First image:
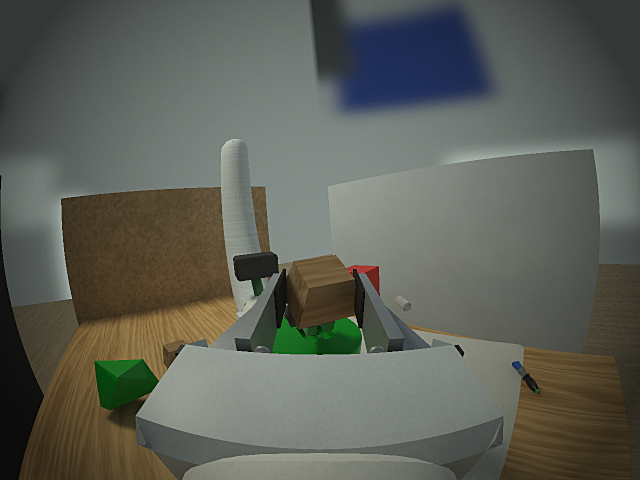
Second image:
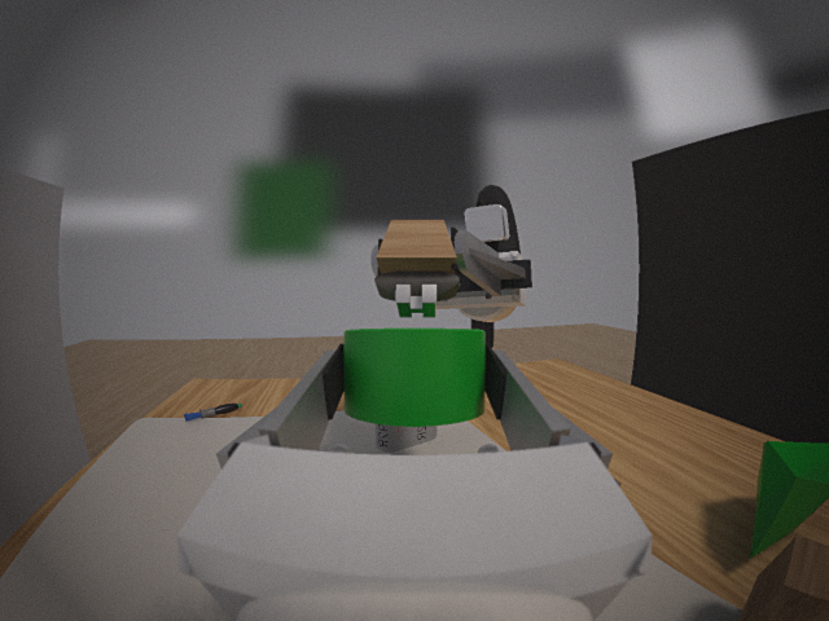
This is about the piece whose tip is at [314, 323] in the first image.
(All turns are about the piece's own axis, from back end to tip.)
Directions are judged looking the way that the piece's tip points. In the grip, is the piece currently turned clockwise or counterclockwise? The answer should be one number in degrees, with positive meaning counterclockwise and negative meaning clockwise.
+23
